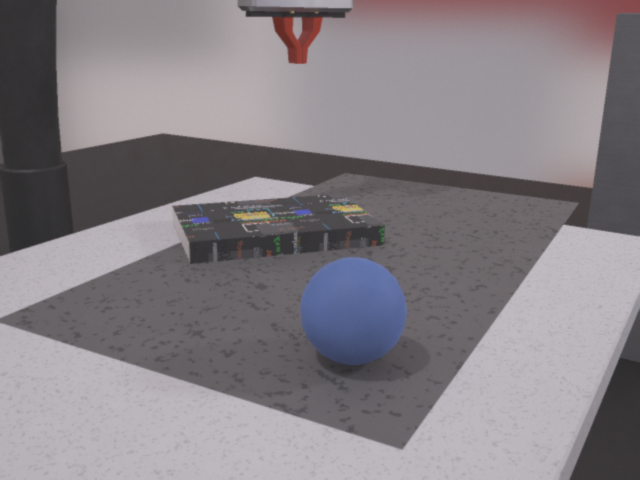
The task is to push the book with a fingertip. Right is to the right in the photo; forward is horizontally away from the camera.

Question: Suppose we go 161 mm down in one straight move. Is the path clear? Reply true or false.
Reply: true
